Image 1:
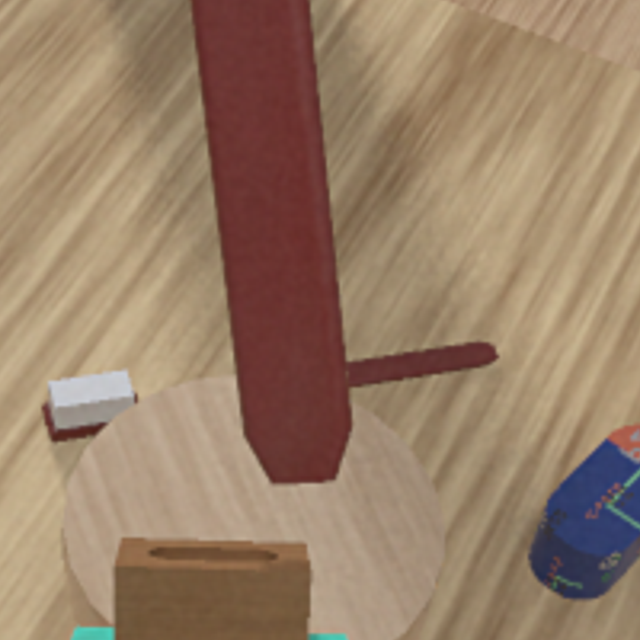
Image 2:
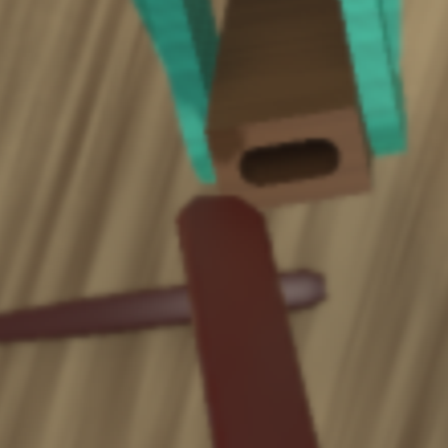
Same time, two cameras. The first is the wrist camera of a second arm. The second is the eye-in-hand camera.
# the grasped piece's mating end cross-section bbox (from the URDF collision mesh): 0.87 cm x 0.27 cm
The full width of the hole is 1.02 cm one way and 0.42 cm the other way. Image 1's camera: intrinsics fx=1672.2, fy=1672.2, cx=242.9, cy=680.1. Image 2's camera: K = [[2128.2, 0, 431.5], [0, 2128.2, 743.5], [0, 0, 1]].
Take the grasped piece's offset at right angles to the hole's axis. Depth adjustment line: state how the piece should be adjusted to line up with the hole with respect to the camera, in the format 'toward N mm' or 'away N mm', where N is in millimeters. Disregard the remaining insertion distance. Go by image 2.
toward 2.5 mm
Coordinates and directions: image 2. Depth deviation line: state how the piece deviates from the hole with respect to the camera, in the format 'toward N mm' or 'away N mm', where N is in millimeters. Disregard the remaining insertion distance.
away 2.5 mm
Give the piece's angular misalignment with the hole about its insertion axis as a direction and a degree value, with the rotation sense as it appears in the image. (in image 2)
clockwise 17 deg
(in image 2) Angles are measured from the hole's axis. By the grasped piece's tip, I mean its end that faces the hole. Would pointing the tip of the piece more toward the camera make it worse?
No
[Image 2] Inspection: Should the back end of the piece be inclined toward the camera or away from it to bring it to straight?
The back end should be inclined 3° away from the camera.
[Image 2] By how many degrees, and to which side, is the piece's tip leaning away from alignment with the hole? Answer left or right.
9 degrees, left
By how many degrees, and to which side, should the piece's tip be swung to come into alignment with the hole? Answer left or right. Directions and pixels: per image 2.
9 degrees, right
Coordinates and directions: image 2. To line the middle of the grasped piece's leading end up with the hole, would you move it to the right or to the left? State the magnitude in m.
right, 0.0064 m
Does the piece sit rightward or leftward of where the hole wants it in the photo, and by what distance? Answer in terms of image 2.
Leftward, 6.4 mm
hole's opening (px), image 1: (213, 554)
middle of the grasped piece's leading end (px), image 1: (303, 481)
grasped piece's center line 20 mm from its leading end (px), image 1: (273, 215)
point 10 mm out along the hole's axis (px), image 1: (216, 427)
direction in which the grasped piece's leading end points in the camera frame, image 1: [0.12, 0.94, 0.31]
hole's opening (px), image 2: (289, 162)
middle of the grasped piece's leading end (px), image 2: (217, 203)
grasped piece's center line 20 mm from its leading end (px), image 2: (237, 301)
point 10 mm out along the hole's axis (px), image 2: (284, 209)
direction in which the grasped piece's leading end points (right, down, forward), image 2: [-0.16, -0.63, 0.76]
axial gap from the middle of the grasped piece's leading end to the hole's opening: 0.0059 m
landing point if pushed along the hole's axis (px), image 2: (222, 175)
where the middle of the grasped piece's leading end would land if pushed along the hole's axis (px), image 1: (300, 555)
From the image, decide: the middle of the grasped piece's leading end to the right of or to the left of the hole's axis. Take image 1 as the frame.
right
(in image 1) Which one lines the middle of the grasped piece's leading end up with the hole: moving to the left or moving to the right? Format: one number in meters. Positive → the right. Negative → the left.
-0.0068
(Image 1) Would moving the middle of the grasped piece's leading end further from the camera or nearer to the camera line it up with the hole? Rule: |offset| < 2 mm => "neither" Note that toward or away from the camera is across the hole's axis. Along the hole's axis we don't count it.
neither
